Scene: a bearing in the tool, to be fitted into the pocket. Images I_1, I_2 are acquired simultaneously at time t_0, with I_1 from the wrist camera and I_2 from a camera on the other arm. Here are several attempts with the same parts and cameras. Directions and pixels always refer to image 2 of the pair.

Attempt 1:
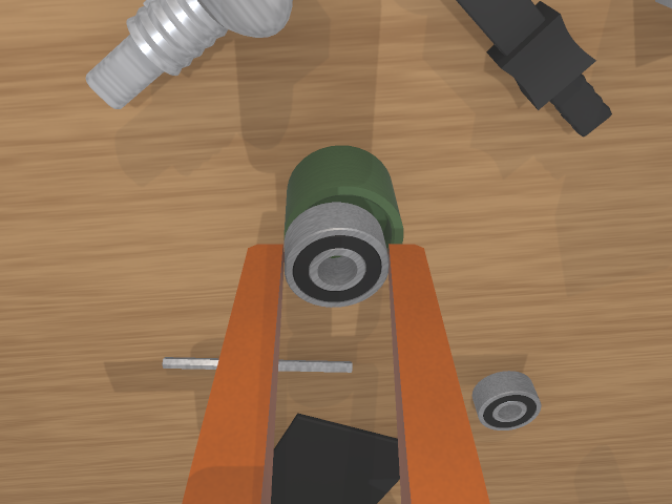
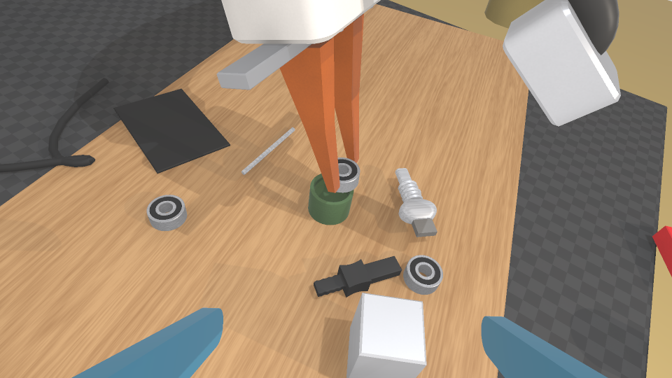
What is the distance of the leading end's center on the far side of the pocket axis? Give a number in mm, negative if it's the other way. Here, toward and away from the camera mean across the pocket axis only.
+1.1
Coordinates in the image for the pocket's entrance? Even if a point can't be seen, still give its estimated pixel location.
(332, 187)
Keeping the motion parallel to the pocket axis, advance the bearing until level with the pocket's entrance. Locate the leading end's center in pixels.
(339, 187)
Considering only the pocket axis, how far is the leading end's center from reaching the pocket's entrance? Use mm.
7.7 mm

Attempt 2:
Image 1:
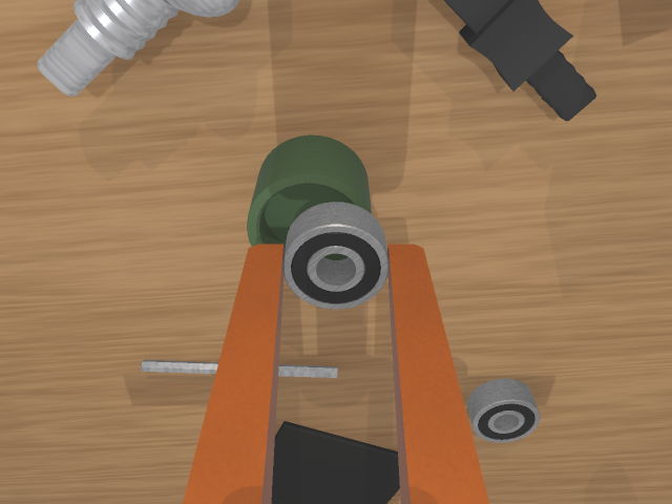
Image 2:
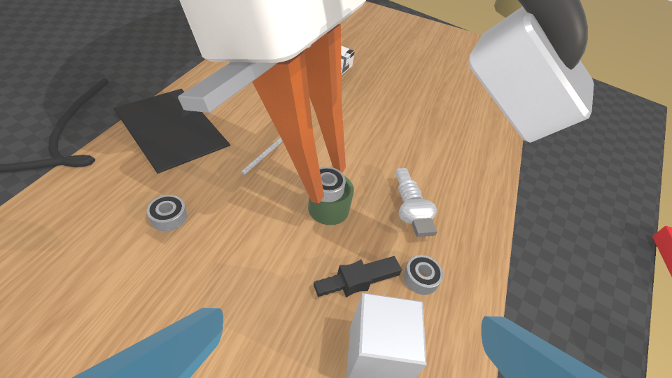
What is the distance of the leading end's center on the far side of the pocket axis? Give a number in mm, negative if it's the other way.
-4.8
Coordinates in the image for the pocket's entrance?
(332, 187)
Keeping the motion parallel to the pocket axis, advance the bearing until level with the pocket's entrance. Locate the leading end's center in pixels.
(326, 192)
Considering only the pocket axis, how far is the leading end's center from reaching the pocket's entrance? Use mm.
3.5 mm

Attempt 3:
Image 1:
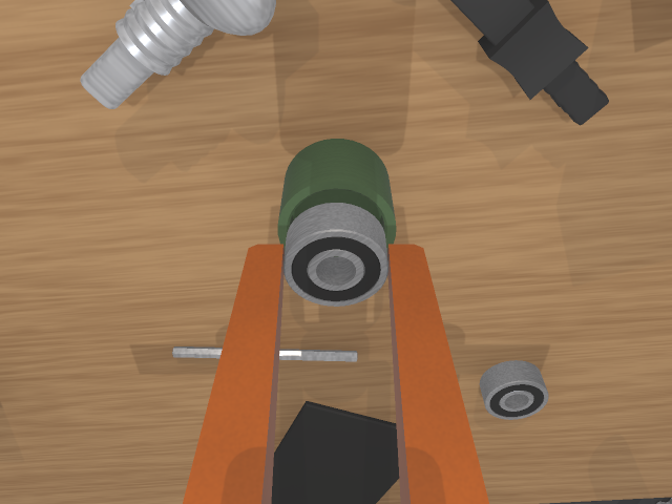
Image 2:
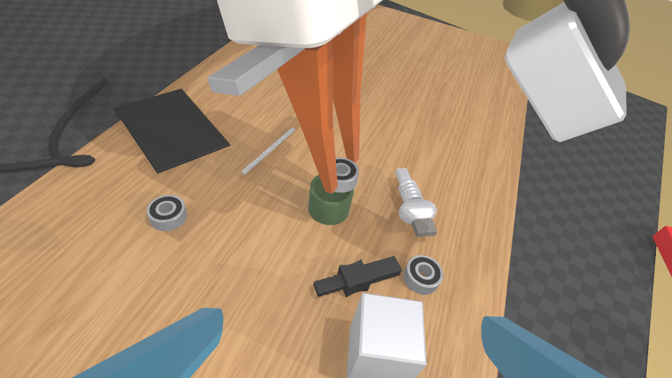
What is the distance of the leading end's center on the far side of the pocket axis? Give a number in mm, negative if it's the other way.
-1.2
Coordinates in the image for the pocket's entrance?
(332, 187)
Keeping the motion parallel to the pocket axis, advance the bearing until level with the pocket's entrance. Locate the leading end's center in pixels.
(338, 190)
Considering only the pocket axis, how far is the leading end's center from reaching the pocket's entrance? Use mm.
9.7 mm
